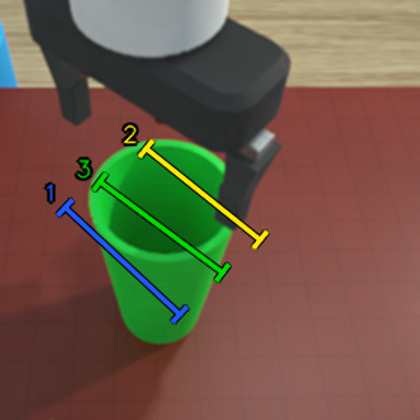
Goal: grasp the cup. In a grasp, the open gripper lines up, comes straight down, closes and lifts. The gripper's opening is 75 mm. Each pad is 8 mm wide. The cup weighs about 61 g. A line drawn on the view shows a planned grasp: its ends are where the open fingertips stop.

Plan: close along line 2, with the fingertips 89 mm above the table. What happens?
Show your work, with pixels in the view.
Open fingertips: [146, 148] and [260, 239]
Way in: clear.
The fingers overlap it by 21 mm from their tips.
They meet a corner or a slope.
That's too steep for friction to hold.
Answer: It slips out as the fingers close.
